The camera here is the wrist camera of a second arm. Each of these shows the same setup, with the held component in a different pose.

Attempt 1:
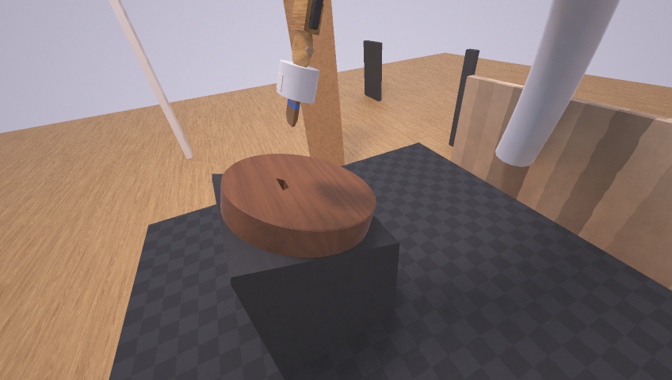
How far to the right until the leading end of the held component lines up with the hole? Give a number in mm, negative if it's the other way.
0.0

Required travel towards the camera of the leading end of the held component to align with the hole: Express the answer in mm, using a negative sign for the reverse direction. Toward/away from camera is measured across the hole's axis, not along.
0.0

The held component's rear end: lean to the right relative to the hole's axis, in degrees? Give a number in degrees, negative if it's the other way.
0
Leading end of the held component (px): (291, 124)
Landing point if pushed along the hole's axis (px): (283, 183)

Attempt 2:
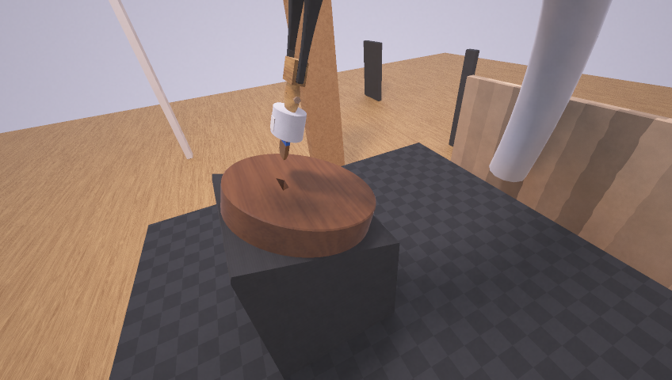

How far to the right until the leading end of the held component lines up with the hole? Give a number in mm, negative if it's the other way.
2.7

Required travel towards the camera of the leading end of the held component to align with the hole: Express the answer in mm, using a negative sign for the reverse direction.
16.7

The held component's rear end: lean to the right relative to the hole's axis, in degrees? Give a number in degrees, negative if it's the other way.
0
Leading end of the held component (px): (283, 157)
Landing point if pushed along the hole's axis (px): (281, 175)

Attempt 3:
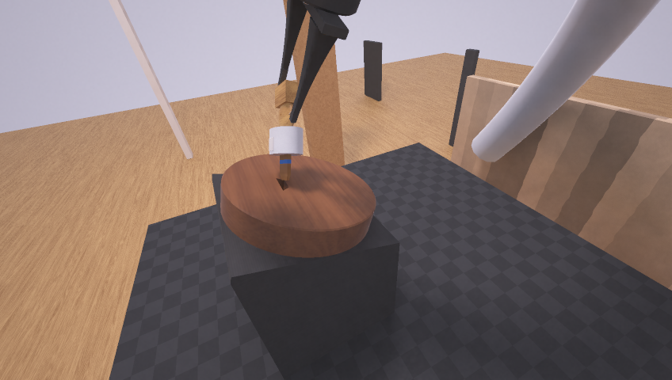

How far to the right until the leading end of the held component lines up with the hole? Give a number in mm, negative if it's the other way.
-1.9

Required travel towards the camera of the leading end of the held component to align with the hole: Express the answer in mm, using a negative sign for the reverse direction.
0.7

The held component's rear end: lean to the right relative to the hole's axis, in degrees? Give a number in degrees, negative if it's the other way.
-8
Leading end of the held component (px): (285, 180)
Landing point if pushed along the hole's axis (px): (285, 183)

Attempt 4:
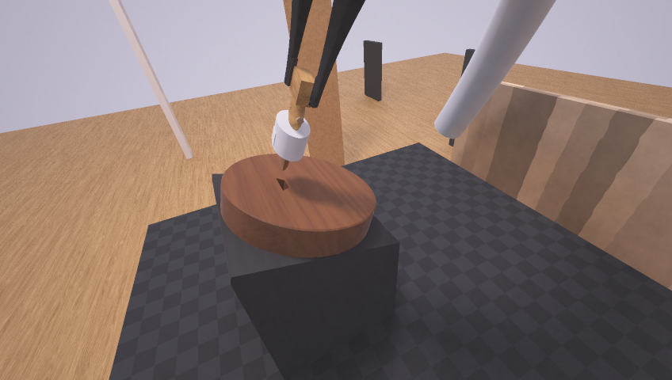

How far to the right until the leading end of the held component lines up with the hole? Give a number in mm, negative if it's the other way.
2.1

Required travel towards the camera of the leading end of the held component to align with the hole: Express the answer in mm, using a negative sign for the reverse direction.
7.3

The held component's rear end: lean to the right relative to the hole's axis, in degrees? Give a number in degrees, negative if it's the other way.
5
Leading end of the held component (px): (282, 166)
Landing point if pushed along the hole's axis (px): (281, 179)

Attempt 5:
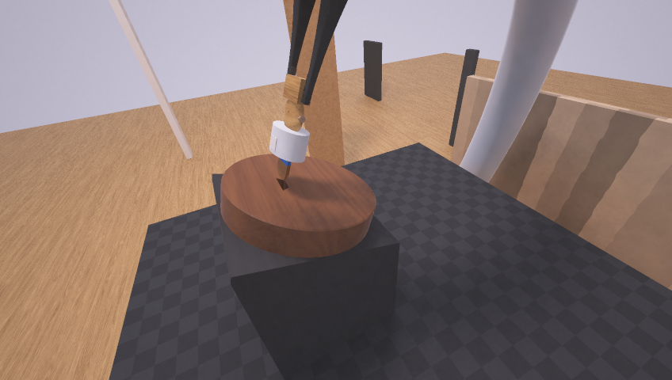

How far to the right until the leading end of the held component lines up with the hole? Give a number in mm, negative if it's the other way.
1.1

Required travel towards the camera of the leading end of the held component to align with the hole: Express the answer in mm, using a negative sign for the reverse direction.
-1.5

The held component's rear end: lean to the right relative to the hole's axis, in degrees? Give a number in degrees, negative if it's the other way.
2
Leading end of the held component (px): (282, 177)
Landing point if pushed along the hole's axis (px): (281, 184)

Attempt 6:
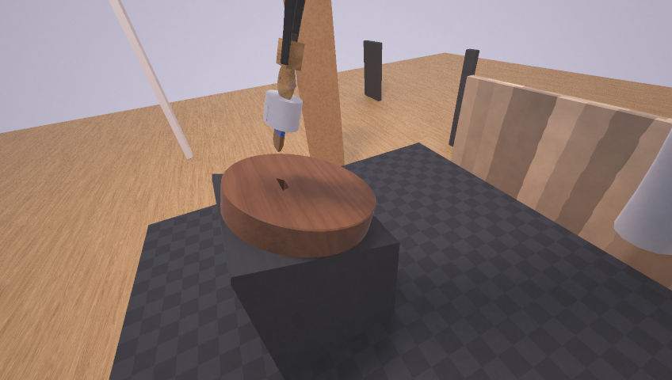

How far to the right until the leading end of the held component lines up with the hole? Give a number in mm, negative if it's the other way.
7.9

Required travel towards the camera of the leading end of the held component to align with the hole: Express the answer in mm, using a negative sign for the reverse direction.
5.4

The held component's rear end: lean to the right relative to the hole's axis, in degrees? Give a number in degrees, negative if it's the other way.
0
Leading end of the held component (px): (277, 149)
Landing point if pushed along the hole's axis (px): (274, 179)

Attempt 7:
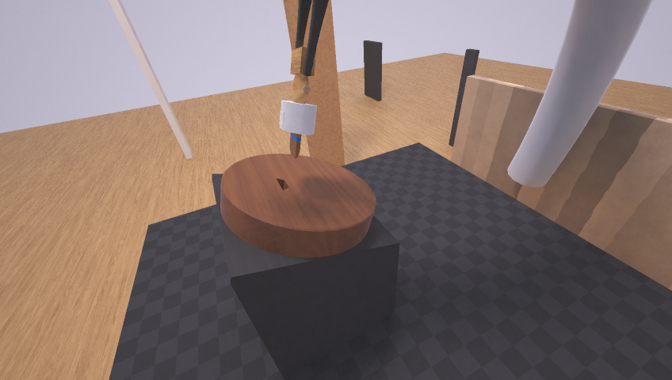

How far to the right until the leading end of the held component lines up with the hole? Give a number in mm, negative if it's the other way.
-6.2

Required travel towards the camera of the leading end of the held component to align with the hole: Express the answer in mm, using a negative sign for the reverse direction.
2.1

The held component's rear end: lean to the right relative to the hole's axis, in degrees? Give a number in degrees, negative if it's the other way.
-4
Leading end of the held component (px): (294, 156)
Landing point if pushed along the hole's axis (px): (290, 183)

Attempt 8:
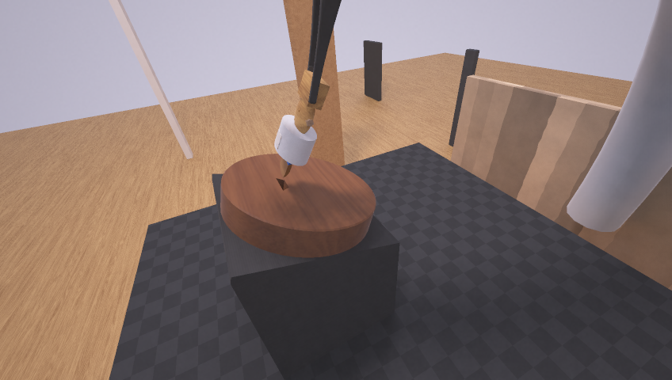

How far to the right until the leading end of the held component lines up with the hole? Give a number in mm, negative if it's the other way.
1.0

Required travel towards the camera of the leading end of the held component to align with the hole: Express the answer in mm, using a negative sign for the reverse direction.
-4.9

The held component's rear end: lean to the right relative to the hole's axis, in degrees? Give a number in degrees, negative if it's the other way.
10
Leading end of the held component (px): (283, 173)
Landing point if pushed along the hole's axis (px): (281, 186)
